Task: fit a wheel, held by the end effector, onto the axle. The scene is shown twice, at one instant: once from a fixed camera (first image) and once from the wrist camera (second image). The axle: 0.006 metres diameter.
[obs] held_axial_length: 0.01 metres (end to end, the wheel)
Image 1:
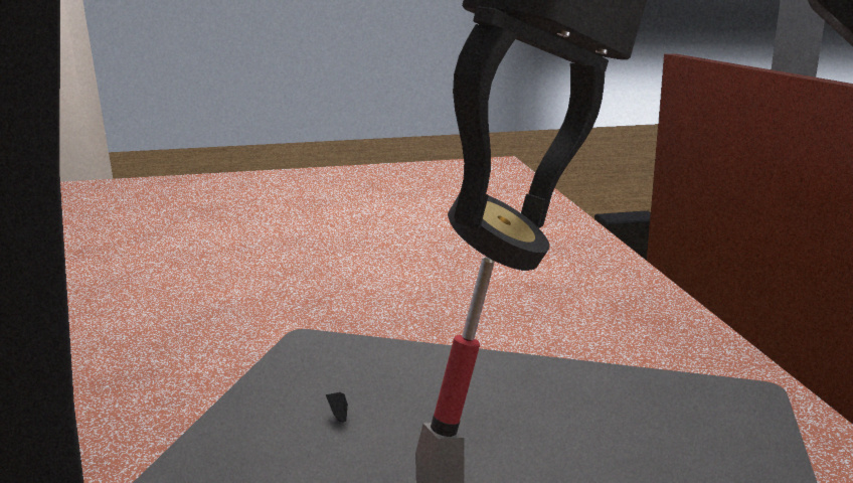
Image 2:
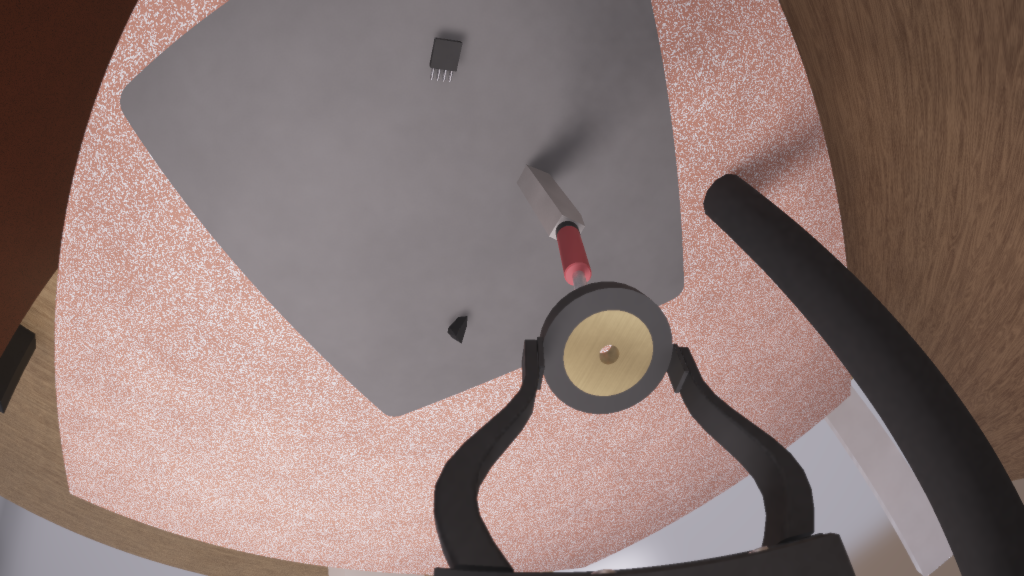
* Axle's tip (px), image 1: [488, 258]
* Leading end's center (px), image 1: [492, 239]
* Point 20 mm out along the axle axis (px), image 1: [500, 215]
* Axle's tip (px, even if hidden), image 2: [591, 329]
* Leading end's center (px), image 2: [602, 343]
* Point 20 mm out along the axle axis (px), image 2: [599, 366]
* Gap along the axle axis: 9 mm
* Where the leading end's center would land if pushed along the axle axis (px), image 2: [598, 327]
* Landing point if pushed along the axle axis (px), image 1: [487, 259]

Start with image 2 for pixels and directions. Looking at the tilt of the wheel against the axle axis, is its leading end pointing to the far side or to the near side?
Far side
